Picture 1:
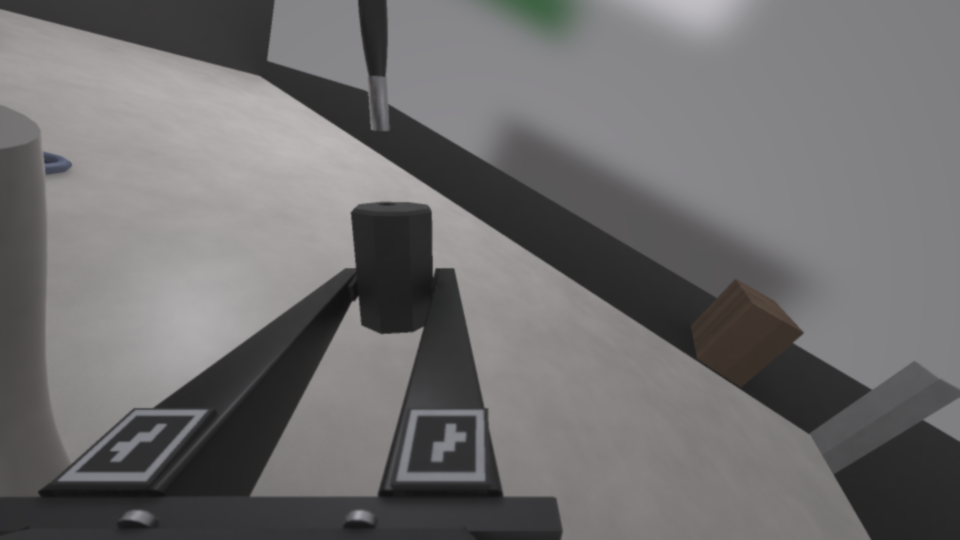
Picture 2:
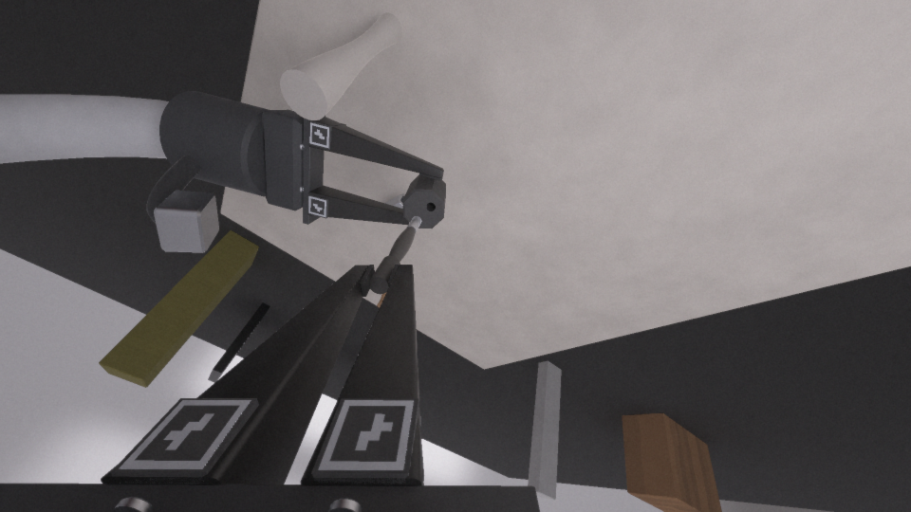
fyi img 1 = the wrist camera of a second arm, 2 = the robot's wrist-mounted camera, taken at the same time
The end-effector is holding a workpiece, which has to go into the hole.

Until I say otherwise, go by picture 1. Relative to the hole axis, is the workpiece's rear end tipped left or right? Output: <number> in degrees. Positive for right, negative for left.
-0.1

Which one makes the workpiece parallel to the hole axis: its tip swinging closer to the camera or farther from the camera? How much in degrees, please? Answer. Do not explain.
6.6° closer

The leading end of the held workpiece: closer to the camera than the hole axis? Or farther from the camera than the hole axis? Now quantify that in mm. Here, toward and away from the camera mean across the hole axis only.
7 mm closer

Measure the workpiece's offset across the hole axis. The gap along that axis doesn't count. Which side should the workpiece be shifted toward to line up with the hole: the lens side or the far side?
the far side
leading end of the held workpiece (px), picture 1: (380, 130)
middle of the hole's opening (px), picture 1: (386, 204)
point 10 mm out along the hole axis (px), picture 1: (385, 179)
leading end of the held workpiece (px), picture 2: (416, 220)
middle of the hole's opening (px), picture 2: (430, 207)
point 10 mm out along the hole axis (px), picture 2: (429, 211)
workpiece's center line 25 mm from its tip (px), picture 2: (407, 236)
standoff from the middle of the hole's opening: 28 mm
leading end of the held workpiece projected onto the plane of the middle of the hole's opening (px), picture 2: (420, 206)
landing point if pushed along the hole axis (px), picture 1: (384, 206)
